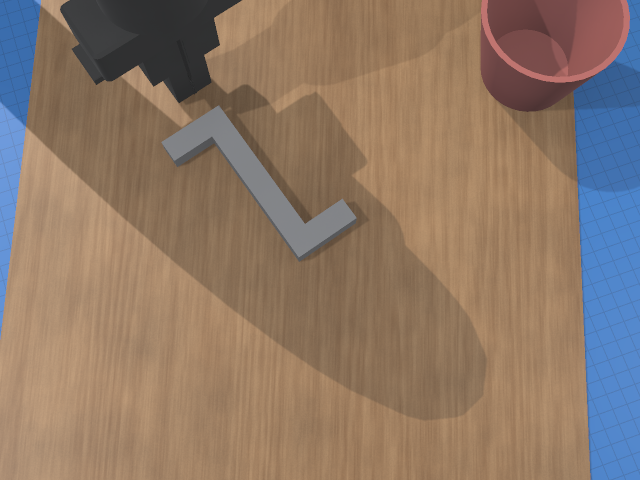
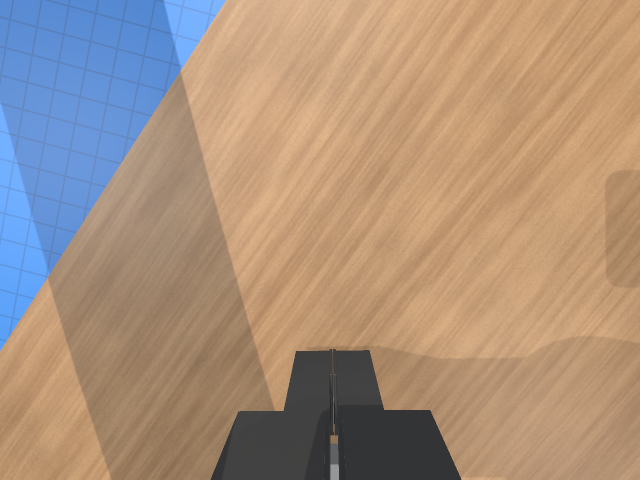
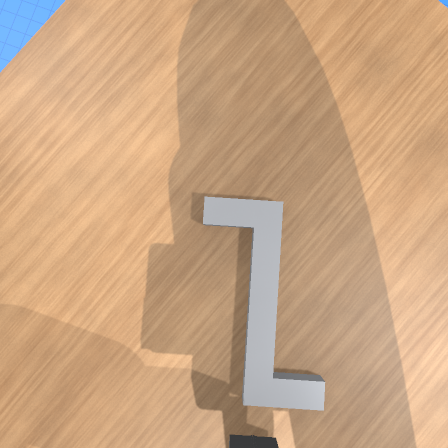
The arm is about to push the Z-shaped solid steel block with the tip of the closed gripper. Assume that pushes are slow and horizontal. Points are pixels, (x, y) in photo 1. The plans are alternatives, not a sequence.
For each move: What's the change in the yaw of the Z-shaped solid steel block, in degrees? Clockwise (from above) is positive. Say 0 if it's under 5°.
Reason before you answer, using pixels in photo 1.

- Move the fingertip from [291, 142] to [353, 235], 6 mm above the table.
Center of mass: [258, 182]
Looking along the push, its line passes 32 mm left of the center of mass.
Pushing on the left turns it clockwise.
Answer: 9

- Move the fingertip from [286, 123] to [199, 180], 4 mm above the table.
Center of mass: [258, 182]
Looking along the push, its line passes 23 mm right of the center of mass.
Pushing on the right turns it counterclockwise.
Answer: -40

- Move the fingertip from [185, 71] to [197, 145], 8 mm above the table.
Center of mass: [258, 182]
Looking along the push, its line passes 34 mm right of the center of mass.
Pushing on the right turns it counterclockwise.
Answer: -7
